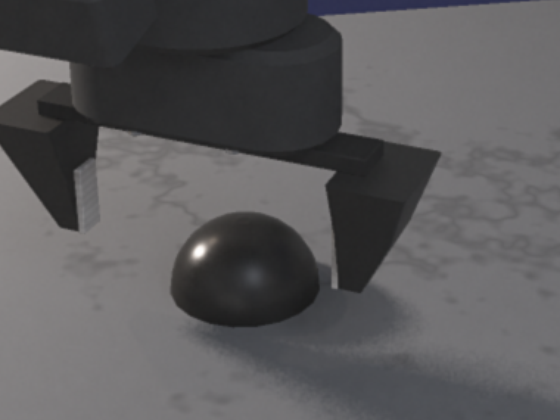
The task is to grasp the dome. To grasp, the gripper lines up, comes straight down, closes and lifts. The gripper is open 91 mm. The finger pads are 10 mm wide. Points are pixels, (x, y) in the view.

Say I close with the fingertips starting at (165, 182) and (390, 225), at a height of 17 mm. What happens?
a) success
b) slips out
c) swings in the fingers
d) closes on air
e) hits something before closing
d
